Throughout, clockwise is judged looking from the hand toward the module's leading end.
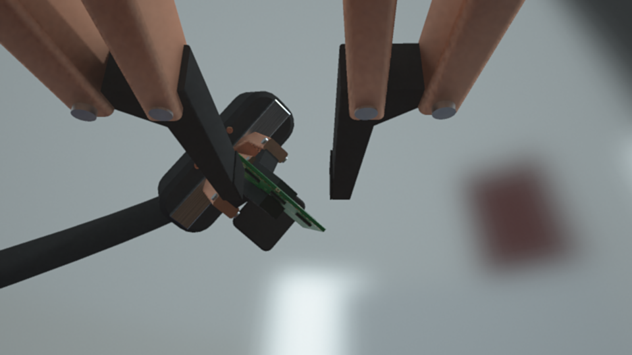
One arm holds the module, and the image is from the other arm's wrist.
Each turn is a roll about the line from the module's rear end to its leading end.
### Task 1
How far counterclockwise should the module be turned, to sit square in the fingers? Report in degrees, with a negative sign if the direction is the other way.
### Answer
0
